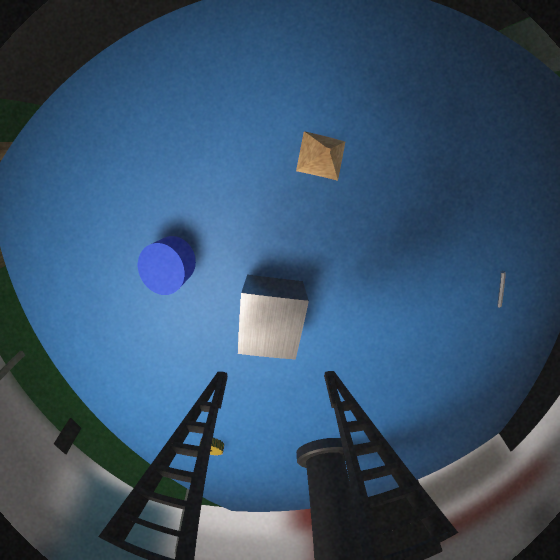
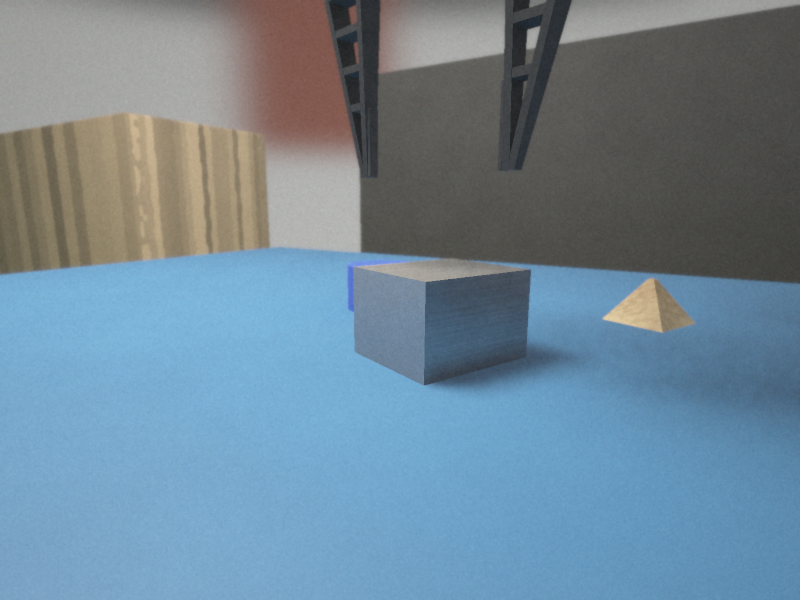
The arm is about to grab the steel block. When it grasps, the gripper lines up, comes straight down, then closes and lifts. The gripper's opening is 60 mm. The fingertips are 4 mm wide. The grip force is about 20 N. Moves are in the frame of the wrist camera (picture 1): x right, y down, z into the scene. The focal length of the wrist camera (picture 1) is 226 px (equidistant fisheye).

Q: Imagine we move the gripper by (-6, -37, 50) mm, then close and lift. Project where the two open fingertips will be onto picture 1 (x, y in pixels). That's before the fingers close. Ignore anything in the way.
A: (232, 305) and (306, 305)

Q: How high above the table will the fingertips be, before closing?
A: 10 mm

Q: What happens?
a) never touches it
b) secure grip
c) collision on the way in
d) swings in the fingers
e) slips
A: b

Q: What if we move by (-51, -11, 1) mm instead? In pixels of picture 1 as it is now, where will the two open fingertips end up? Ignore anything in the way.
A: (155, 350) and (242, 356)
